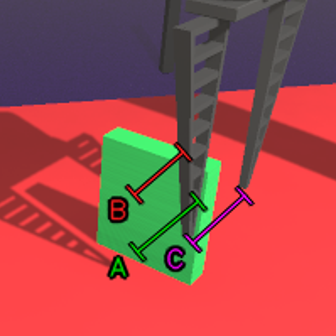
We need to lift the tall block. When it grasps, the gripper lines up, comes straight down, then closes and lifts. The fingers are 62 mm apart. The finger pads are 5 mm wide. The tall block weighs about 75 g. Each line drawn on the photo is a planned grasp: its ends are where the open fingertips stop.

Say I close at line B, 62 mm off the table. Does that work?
Yes.
